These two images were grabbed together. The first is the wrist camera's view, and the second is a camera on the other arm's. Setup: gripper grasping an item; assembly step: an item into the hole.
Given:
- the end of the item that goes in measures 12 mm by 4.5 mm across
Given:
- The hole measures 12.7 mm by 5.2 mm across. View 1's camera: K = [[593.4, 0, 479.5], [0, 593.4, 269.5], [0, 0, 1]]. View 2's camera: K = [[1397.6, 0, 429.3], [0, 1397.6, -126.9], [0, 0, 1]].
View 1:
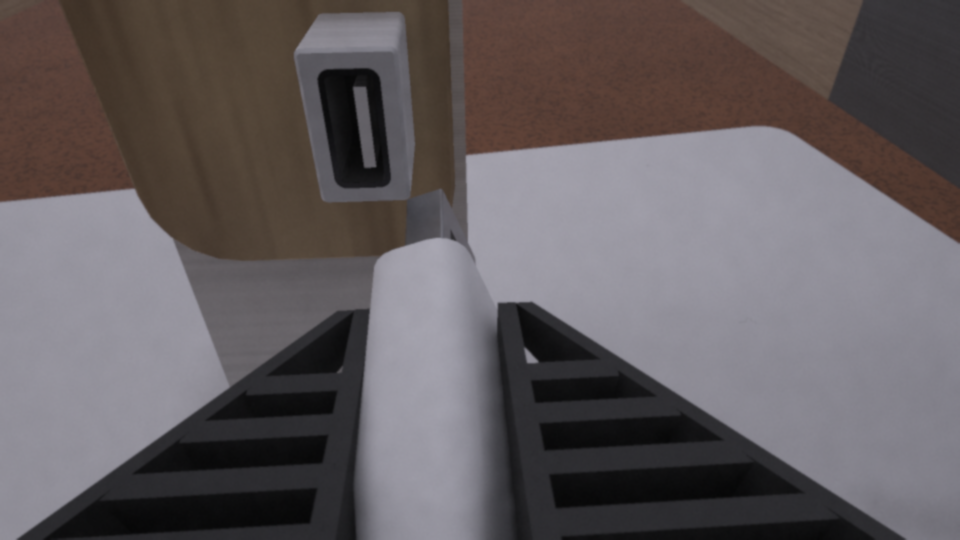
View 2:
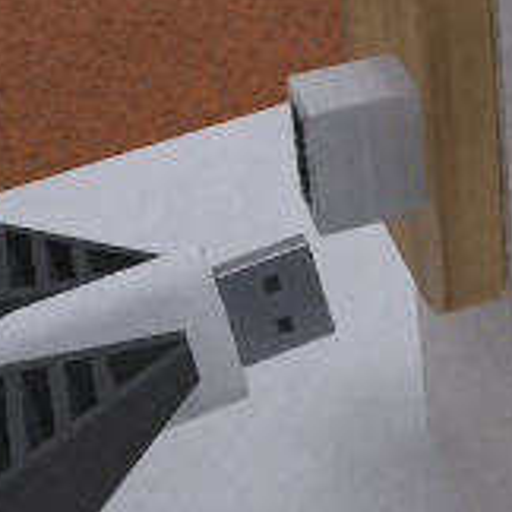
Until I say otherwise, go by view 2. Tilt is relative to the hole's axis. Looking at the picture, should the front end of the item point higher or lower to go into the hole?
lower

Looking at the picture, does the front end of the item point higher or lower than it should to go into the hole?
higher

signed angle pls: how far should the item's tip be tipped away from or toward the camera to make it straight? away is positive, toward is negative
+3.7°

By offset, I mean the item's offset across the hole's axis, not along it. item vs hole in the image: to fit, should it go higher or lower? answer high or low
high

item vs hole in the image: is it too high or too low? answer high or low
low

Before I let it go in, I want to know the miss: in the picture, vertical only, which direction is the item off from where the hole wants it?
Down
